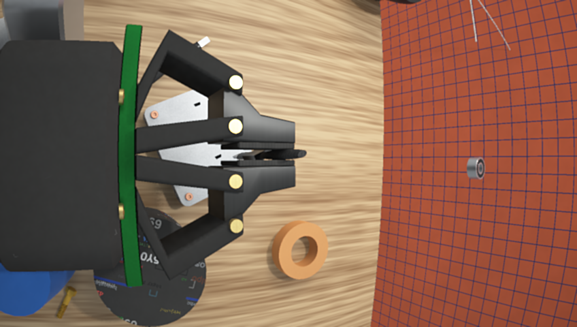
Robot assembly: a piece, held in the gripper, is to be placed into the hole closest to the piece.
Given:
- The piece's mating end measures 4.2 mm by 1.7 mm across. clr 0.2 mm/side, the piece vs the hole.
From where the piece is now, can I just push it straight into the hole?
Yes. It's lined up and straight, so slide it straight in.
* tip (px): (236, 156)
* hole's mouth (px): (218, 156)
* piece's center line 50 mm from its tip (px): (282, 154)
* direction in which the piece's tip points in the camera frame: [-0.51, -0.01, 0.86]
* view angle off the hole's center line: 18.1°
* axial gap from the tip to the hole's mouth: 30 mm
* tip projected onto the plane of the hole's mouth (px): (218, 156)
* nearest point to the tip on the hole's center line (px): (236, 155)
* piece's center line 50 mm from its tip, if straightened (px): (282, 154)
